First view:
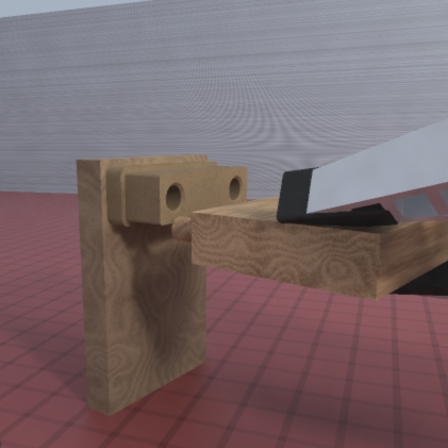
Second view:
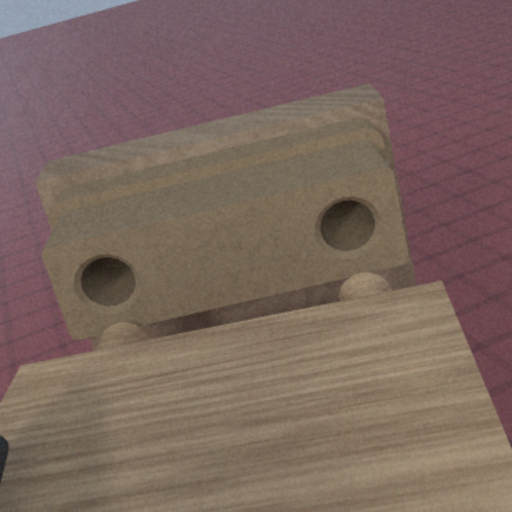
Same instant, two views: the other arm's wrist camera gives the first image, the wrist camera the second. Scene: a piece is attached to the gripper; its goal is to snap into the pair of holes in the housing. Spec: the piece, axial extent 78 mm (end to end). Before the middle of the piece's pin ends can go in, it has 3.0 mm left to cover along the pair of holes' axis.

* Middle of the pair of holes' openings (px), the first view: (208, 193)
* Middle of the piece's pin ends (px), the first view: (214, 220)
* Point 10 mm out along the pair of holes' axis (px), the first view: (230, 194)
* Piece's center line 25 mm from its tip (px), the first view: (269, 227)
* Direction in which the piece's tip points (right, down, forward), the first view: [-0.72, -0.15, 0.68]
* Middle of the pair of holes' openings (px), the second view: (227, 256)
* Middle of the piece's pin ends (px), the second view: (243, 318)
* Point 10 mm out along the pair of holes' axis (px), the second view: (228, 284)
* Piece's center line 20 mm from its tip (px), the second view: (237, 391)
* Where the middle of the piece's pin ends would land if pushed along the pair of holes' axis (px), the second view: (242, 310)
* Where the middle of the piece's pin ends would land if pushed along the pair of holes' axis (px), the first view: (208, 219)
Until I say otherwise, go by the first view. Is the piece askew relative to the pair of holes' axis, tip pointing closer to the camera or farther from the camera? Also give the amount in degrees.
5° farther
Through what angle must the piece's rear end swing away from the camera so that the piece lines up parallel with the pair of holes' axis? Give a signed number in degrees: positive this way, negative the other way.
5
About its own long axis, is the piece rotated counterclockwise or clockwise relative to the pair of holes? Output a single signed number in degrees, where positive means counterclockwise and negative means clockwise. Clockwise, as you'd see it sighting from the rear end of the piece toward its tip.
1
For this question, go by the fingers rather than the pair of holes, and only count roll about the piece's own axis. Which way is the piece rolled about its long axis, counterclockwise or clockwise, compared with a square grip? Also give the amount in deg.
30° counterclockwise
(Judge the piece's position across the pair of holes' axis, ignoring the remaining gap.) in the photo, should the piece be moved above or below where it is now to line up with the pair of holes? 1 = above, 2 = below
1
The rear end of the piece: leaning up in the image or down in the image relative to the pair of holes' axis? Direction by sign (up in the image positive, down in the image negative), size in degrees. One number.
-1
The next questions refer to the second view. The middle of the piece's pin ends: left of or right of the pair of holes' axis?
Right
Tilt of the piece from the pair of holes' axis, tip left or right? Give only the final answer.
Right
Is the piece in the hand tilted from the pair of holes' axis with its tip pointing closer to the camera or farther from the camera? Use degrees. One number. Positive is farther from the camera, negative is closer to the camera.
-1
